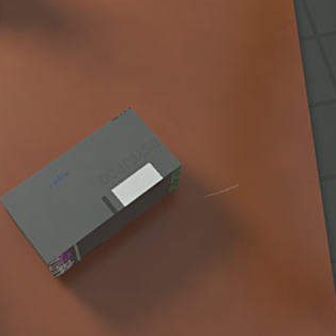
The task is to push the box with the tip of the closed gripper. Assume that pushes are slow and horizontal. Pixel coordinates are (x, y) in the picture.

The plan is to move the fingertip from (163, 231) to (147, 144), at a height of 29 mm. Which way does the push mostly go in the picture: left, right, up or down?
up

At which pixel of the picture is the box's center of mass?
(92, 192)

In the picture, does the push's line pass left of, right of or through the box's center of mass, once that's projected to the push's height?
Right of it

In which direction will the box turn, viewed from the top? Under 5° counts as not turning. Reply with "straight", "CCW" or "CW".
CCW
